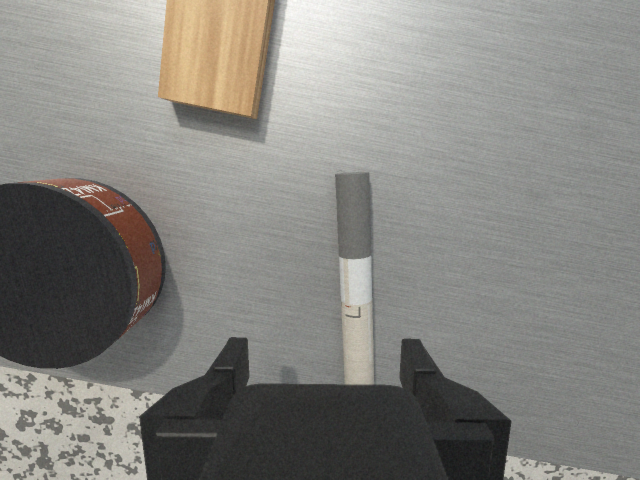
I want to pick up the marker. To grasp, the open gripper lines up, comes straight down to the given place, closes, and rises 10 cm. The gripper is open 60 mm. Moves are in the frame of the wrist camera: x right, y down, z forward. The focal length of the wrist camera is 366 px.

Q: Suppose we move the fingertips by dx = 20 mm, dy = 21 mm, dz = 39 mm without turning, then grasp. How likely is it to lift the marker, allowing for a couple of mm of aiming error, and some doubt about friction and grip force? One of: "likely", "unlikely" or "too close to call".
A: unlikely
